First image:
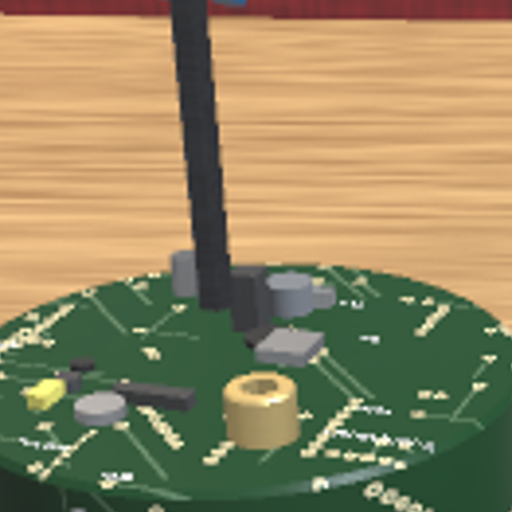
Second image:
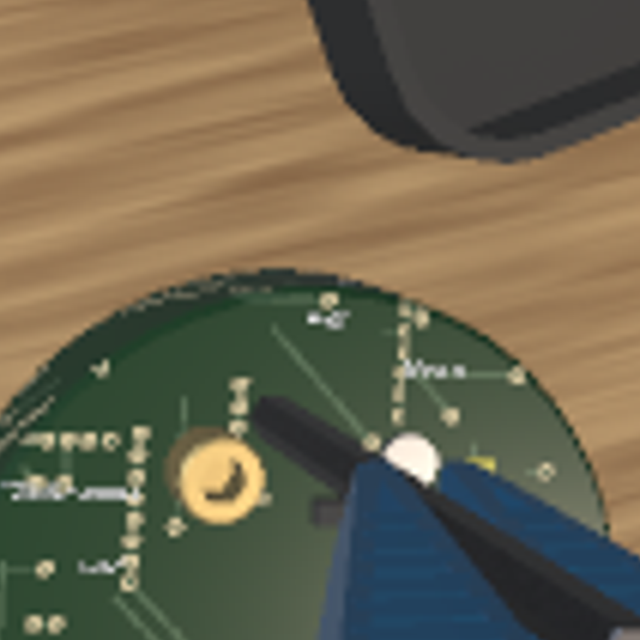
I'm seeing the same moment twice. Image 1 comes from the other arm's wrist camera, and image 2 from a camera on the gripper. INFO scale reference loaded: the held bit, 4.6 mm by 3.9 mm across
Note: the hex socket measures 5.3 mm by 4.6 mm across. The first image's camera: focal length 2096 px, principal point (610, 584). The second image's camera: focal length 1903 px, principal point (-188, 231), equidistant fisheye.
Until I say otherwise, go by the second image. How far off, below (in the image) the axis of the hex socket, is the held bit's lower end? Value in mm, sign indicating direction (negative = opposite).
-9
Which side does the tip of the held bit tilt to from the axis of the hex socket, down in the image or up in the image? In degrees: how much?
0.0°
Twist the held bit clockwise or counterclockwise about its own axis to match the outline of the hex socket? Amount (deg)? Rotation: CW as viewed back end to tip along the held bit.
Unclear from this view: somewhere between 18.0° clockwise and 15.0° counterclockwise. A closer look or another angle would help.
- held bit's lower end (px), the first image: (216, 305)
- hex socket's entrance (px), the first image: (259, 386)
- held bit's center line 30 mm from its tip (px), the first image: (192, 50)
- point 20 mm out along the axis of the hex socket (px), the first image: (246, 233)
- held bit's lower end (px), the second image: (270, 416)
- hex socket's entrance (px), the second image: (223, 481)
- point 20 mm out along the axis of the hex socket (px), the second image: (280, 529)
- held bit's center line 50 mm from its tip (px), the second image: (475, 552)
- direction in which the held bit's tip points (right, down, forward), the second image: [-0.05, -0.09, 0.99]
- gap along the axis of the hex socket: 14 mm
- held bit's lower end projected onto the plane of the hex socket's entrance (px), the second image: (230, 389)
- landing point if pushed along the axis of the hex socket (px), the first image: (227, 417)
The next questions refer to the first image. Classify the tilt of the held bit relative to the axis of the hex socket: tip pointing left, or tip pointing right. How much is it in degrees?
0.0°
